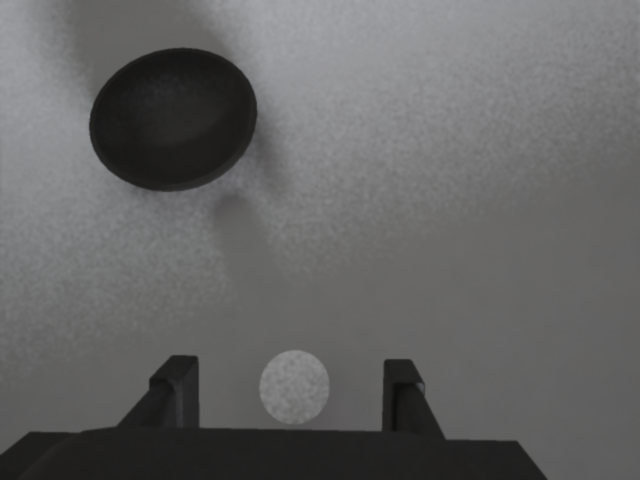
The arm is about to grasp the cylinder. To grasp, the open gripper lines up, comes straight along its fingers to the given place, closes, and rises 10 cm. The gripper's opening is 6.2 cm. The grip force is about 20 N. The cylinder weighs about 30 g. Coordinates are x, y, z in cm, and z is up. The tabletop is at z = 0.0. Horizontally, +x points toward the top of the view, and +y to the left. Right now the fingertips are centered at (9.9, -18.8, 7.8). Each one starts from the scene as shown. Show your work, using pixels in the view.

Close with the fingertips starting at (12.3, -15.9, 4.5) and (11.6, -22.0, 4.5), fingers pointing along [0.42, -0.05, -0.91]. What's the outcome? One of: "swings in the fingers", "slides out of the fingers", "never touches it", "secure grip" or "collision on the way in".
Open fingertips: (227, 334) and (372, 352)
Their height above the table: 4.5 cm
Way in: clear.
The fingers overlap it by 2.0 cm from their tips.
Width at the pads: 2.6 cm
Once gripped, the pads press on it head-on.
Weight: about 30 g
Center of mass: (298, 387)
The pads can hold that.
Answer: secure grip

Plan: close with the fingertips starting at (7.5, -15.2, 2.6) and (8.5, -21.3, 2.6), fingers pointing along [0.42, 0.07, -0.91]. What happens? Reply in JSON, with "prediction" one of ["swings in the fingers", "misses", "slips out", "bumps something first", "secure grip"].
Open fingertips: (213, 453) and (354, 429)
Their height above the table: 2.6 cm
Way in: clear.
The fingers overlap it by 0.7 cm from their tips.
They meet a corner or a slope.
That's too steep for friction to hold.
Answer: {"prediction": "slips out"}

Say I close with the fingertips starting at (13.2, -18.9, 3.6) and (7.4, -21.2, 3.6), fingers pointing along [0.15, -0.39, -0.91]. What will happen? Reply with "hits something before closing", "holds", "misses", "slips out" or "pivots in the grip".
Open fingertips: (300, 317) and (352, 458)
Their height above the table: 3.6 cm
Way in: clear.
The fingers overlap it by 3.1 cm from their tips.
Width at the pads: 2.6 cm
Once gripped, the pads press on it head-on.
Weight: about 30 g
Center of mass: (298, 387)
The pads can hold that.
Answer: holds

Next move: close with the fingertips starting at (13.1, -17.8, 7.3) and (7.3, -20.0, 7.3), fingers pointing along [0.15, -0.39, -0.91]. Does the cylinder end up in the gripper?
Open fingertips: (265, 305) and (326, 479)
Their height above the table: 7.3 cm
Way in: clear.
Between the pads: nothing. They close 1.1 cm short of it.
Answer: No

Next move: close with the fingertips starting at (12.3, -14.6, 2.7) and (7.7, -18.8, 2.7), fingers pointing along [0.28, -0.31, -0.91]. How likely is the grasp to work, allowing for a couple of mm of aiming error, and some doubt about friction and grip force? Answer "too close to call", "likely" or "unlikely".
Open fingertips: (208, 340) and (295, 448)
Their height above the table: 2.7 cm
Way in: clear.
The fingers overlap it by 1.6 cm from their tips.
They only catch its edge, so the first finger pushes it aside.
Answer: unlikely
